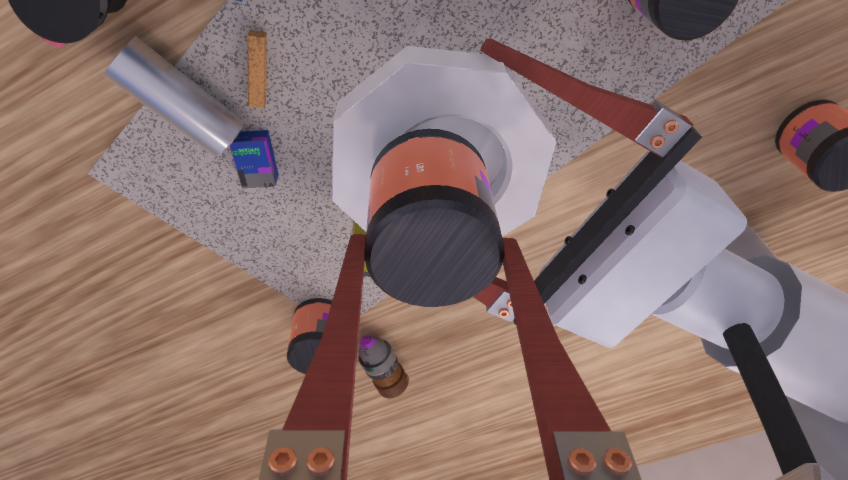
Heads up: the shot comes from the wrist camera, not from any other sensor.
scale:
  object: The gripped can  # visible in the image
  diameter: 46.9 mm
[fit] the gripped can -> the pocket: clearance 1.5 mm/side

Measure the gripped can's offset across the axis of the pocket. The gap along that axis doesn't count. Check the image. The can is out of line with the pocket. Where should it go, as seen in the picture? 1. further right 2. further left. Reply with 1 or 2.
1
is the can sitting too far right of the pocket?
no
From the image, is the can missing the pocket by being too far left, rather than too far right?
Yes
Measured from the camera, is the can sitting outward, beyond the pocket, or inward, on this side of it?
Inward
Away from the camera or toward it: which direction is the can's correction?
Away from the camera.
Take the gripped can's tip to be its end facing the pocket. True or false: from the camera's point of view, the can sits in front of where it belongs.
True
